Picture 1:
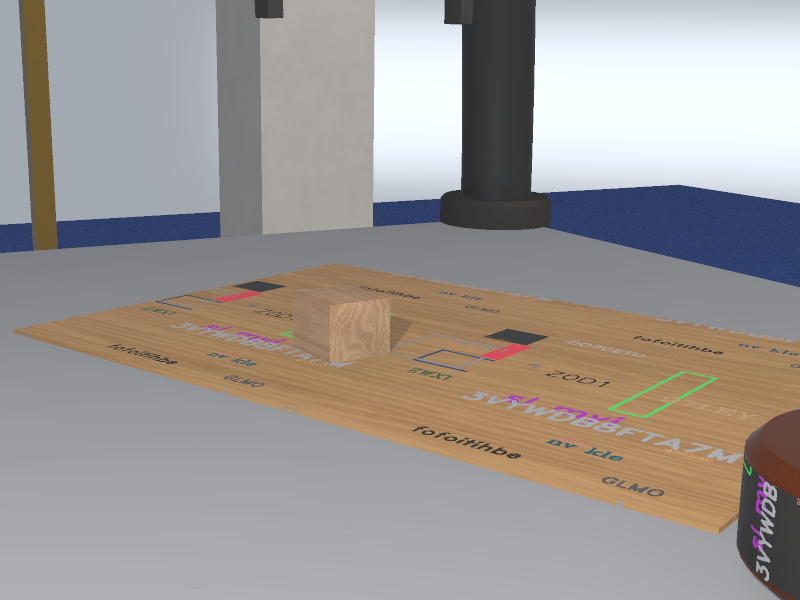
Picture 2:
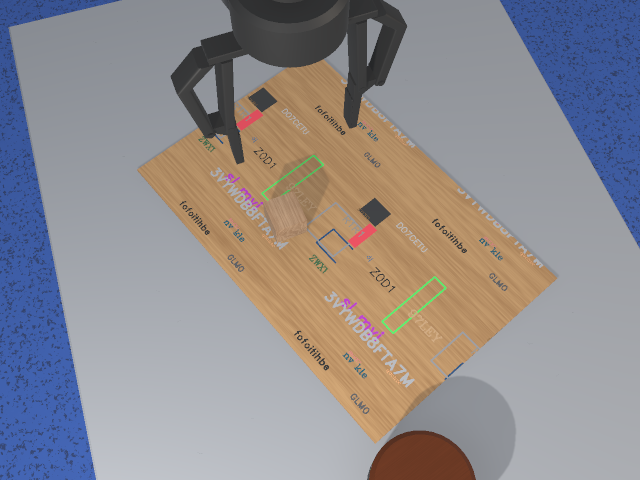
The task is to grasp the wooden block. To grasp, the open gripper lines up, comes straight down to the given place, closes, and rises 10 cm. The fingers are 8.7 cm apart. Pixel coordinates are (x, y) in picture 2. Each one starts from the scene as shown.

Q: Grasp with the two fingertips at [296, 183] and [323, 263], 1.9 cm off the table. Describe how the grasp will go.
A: It slips out as the fingers close.

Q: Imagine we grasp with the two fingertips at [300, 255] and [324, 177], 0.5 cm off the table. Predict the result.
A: It slips out as the fingers close.

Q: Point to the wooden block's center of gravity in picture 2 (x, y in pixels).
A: [285, 217]

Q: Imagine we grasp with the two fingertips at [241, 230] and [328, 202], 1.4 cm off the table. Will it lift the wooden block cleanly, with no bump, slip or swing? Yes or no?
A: Yes

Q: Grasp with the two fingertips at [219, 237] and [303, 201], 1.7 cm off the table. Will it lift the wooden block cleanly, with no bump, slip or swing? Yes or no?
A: Yes

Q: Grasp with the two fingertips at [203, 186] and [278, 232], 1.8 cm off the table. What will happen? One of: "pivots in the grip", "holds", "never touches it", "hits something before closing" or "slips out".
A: hits something before closing

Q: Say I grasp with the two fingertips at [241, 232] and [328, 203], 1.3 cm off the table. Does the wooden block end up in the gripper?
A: Yes.

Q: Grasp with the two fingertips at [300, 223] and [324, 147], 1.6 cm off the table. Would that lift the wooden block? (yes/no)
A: no

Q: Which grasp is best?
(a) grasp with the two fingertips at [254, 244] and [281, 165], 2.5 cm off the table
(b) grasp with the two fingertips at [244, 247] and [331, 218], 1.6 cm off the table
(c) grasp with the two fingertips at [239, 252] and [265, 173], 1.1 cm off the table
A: (b)

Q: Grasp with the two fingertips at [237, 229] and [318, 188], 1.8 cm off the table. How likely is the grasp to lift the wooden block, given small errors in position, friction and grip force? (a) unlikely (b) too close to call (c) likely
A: c

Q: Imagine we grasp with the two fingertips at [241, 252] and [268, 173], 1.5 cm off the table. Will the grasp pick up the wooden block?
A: No
